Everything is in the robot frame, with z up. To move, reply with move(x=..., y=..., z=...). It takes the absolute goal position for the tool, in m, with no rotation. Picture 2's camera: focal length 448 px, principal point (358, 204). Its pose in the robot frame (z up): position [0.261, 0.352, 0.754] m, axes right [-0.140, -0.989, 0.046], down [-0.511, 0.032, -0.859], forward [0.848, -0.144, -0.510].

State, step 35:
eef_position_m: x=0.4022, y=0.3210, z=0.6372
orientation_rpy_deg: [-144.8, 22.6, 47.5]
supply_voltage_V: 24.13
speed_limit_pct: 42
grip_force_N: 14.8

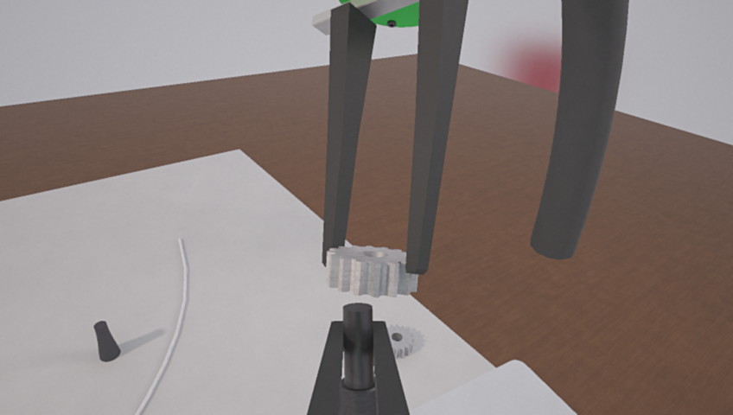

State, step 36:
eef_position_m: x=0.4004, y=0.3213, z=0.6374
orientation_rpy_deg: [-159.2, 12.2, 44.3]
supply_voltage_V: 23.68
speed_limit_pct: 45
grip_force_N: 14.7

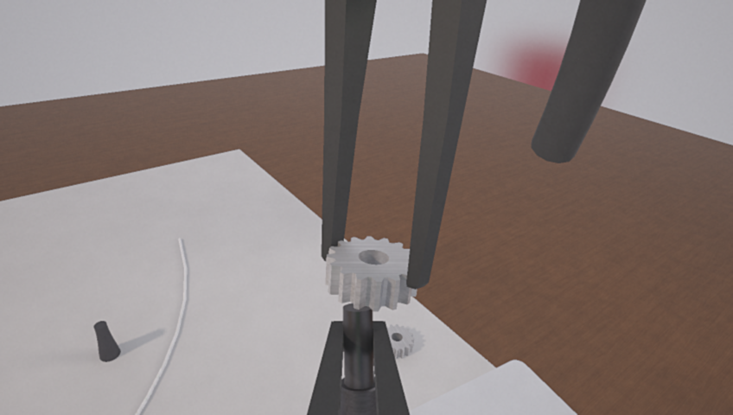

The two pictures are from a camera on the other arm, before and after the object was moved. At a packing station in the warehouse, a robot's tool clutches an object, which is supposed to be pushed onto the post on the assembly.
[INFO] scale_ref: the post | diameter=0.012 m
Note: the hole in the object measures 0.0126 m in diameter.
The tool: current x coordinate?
0.4004 m
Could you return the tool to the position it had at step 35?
move(x=0.4022, y=0.3210, z=0.6372)
